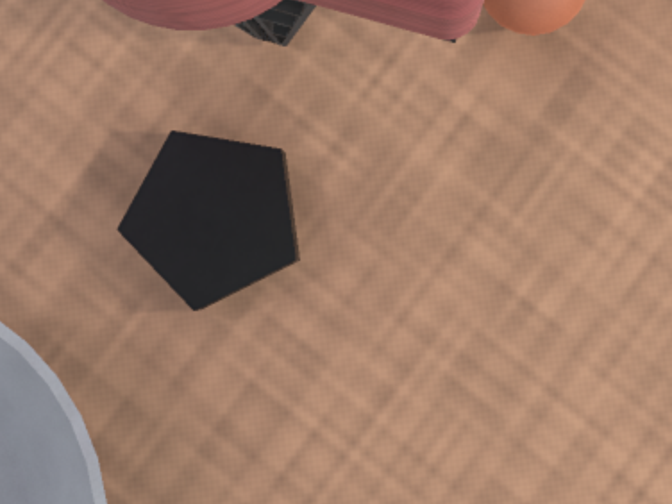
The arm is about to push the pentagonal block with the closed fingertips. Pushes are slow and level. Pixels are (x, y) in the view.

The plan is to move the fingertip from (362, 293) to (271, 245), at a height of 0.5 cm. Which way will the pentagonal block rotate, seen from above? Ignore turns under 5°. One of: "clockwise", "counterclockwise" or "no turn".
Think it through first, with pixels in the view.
In the view, it goes mostly left.
The center of mass is at (215, 216).
The push's line passes through the center of mass.
Pushing left, through the center of mass, slides it with almost no turn.
Answer: no turn
